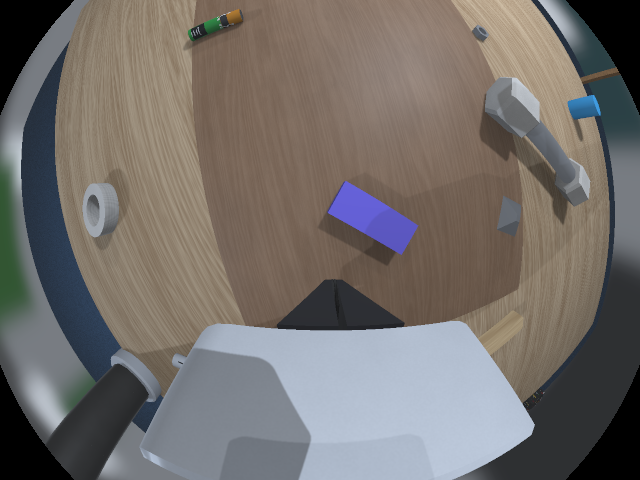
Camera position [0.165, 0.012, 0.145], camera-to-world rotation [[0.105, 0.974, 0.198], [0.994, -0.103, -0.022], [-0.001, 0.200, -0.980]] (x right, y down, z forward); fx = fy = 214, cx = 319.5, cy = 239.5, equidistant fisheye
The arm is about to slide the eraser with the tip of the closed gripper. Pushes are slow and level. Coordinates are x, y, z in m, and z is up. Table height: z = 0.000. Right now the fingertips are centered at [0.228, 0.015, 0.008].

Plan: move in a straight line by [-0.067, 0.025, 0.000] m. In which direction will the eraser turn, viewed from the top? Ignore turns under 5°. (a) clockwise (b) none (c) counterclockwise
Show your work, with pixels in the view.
The push goes from [333, 287] to [361, 185].
In the view, it goes mostly up.
The center of mass is at [373, 218].
The push's line passes left of the center of mass.
Pushing up, left of the center of mass, turns it clockwise.
Answer: a

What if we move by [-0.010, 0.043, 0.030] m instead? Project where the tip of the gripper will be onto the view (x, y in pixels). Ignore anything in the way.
[409, 283]

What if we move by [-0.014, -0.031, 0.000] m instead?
[285, 272]

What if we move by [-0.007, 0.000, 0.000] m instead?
[332, 277]
